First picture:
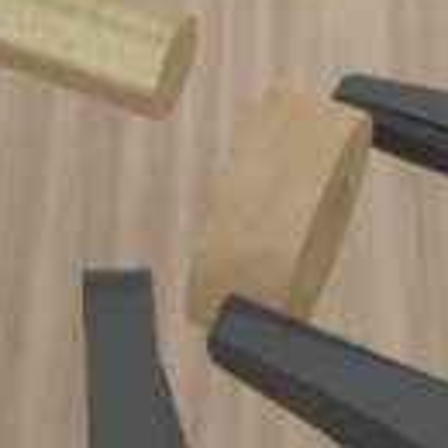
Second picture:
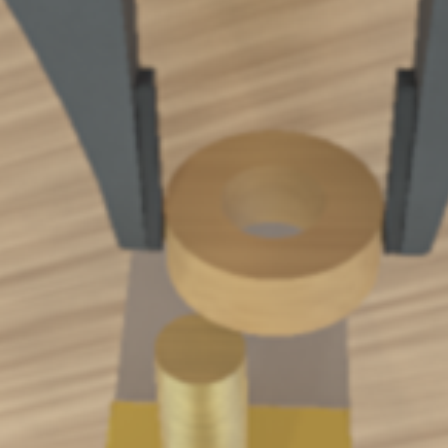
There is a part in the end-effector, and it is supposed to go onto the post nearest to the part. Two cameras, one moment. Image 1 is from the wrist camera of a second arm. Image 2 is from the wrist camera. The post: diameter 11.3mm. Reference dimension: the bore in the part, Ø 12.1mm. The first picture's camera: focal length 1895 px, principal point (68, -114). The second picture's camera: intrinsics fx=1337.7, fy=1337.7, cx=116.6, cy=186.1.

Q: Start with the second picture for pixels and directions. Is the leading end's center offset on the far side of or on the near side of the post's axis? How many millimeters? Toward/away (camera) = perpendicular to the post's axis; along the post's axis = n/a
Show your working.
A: The second picture: leading end at (272, 257), post at (199, 348)
The first picture: leading end at (235, 201), post at (175, 69)
Let g be the gap along the axis, d the offset away from the second picture's camera, and s the offset to the right in the second picture
s ≈ 8.9 mm
In the second picture it looks 10.4 mm out along the axis: 0.62 g + 0.78 d - 0.03 s = 10.4
In the first picture it looks 9.7 mm out along the axis: 0.96 g + 0.21 d - 0.16 s = 9.7
Solving: g = 10.4 mm, d = 5.4 mm
So: Far side, 5.4 mm
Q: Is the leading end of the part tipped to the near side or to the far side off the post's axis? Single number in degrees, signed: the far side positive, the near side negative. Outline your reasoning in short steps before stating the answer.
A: Leading end at (272, 257)
10 mm back along its center line: (273, 196)
If it were straight, that would be at (272, 198)
The difference has a component of 2.1 px to the far side
At about 6.18 px/mm, that's 2.1 / 6.18 = 0.3 mm
Its back end leans asin(0.3 / 10) = 2° that way, so its leading end points to the near side
So: -2
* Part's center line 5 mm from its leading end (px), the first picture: (283, 220)
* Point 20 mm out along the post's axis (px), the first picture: (364, 134)
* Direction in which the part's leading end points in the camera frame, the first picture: [-0.89, -0.31, 0.32]
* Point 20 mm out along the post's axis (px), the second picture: (194, 236)
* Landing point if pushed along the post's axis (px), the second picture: (271, 314)
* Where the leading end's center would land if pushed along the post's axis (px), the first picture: (138, 166)
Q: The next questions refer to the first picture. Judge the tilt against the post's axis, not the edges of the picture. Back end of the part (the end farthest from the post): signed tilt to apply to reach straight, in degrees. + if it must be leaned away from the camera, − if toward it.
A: -2°
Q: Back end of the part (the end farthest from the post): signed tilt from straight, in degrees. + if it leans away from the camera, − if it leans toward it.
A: 2°
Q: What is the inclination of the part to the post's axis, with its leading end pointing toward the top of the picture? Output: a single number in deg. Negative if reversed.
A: +1
